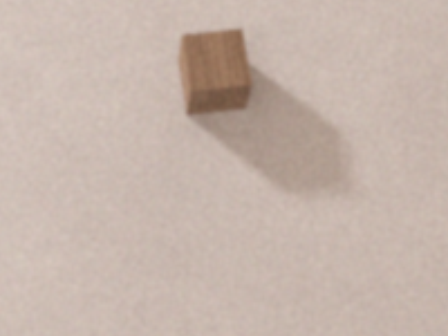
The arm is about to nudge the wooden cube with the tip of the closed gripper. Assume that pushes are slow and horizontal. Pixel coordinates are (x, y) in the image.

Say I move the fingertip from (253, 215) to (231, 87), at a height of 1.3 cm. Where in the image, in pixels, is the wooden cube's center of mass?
(214, 72)

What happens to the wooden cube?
It slides, and turns counterclockwise by about 15° (seen from above).
